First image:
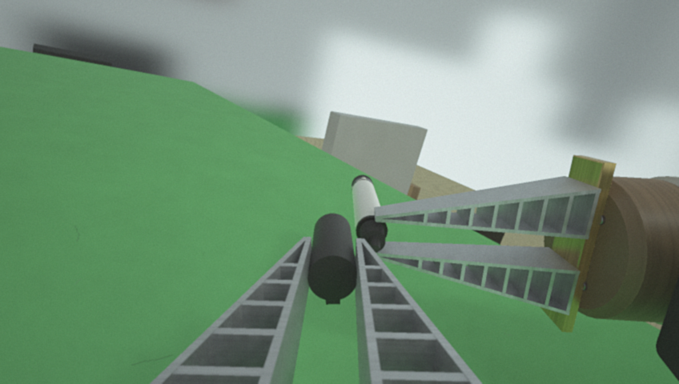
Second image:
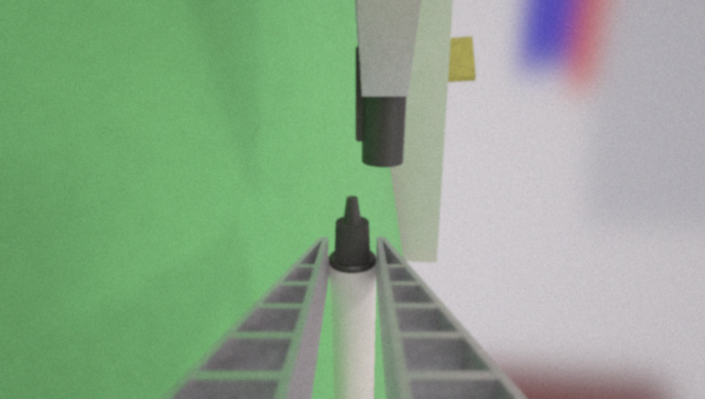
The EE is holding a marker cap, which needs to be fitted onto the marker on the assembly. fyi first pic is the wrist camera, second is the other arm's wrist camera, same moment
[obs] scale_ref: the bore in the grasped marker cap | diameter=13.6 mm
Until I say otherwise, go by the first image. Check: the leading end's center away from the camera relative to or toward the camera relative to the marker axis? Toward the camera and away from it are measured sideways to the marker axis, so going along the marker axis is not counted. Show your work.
The first image: leading end at [332, 230], marker at [375, 249]
The second image: leading end at [382, 162], marker at [352, 197]
Let g be the gap along the axis, d the offset away from the first image's camera, and s the offset to the right in the first image
s ≈ -18.1 mm
In the first image it looks -11.1 mm out along the axis: 0.42 g + 0.9 d + 0.12 s = -11.1
In the second image it looks 13.1 mm out along the axis: 0.95 g - 0.03 d - 0.32 s = 13.1
Solving: g = 7.3 mm, d = -13.3 mm
Final answer: toward

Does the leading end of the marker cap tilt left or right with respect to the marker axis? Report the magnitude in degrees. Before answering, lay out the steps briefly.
Leading end at [332, 230]
30 mm back along its center line: [332, 263]
If it were straight, that would be at [329, 263]
The difference has a component of 3.3 px right
At about 2.97 px/mm, that's 3.3 / 2.97 = 1.1 mm
Its rear end leans asin(1.1 / 30) = 2° that way, so its leading end points left
Final answer: left, 2°

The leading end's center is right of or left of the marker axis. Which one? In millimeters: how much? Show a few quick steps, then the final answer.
Leading end at [332, 230], marker at [375, 249]
Gap along the axis ≈ 7.3 mm
Pushed straight on, it lands at [332, 224]
Its miss has a component of 40.6 px left
Scale that way ≈ 2.24 px/mm
Offset = 40.6 / 2.24 = 18.1 mm
Final answer: left, 18.1 mm
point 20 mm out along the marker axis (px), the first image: [379, 270]
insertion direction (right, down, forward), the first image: [0.00, -0.26, 0.97]
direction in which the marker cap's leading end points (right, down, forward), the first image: [-0.04, -0.26, 0.97]
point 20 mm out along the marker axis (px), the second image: [351, 135]
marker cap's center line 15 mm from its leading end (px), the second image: [383, 121]
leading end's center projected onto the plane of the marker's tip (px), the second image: [381, 181]

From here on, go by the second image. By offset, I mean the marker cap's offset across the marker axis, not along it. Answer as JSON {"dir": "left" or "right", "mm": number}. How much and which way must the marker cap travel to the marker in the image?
{"dir": "left", "mm": 10.4}
